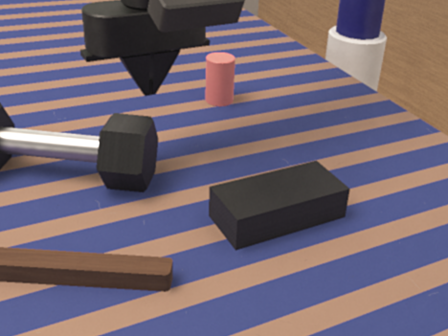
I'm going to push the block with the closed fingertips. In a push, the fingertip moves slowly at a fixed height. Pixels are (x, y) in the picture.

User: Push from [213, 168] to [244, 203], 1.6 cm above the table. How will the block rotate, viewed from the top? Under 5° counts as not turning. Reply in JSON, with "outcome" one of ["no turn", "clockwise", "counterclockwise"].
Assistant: {"outcome": "counterclockwise"}
